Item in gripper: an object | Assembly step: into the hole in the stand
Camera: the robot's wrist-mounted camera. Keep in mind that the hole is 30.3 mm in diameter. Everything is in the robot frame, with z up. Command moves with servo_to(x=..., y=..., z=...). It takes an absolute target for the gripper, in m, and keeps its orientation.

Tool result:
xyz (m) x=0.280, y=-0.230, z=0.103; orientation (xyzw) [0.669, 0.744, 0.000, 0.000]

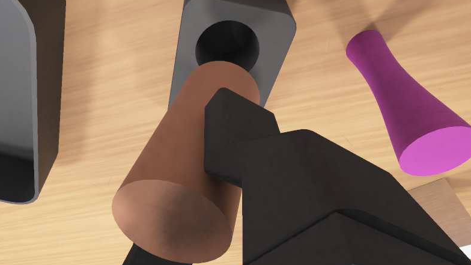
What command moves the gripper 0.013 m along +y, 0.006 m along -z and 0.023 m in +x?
servo_to(x=0.303, y=-0.217, z=0.097)

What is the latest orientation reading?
[0.669, 0.744, 0.000, 0.000]

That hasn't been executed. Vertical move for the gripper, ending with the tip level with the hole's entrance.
servo_to(x=0.280, y=-0.230, z=0.065)
